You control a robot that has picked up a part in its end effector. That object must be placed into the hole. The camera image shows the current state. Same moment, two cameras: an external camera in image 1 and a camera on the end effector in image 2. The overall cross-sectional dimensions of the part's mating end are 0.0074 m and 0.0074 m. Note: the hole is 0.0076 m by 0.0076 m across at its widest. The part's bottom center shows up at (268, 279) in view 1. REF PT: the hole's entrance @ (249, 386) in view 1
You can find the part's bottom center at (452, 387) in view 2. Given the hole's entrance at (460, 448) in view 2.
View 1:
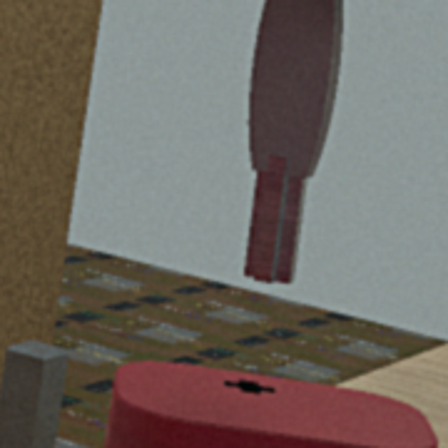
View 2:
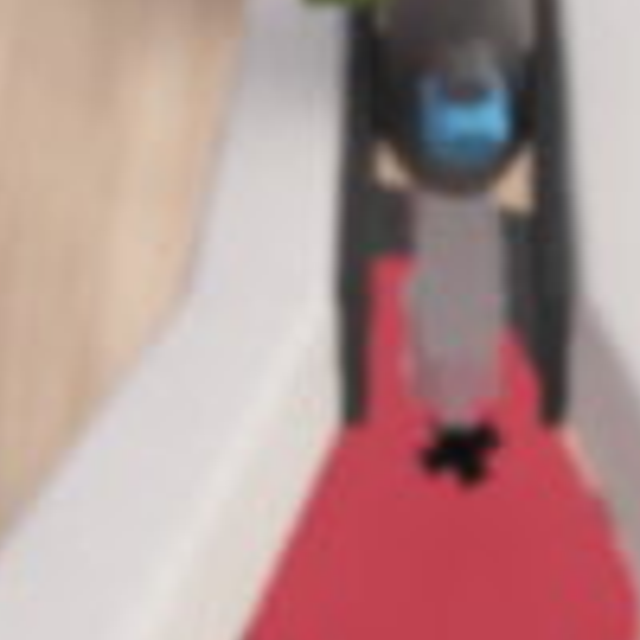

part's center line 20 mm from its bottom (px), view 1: (285, 150)
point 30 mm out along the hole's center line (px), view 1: (279, 196)
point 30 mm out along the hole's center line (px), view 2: (457, 323)
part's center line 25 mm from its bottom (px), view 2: (452, 258)
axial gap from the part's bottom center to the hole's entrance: 17.2 mm
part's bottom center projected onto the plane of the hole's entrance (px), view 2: (454, 453)
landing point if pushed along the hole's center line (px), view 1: (251, 388)
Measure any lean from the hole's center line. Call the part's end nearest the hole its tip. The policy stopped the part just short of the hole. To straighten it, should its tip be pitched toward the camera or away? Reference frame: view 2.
Its tip should be pitched away from the camera.
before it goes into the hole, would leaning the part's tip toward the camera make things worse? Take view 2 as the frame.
yes
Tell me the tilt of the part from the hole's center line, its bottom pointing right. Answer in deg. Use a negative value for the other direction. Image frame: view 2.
-0.7
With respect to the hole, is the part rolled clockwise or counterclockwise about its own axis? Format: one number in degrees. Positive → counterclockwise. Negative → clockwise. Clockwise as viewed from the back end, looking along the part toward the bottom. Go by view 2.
-20.3
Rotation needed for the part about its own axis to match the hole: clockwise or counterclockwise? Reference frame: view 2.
counterclockwise
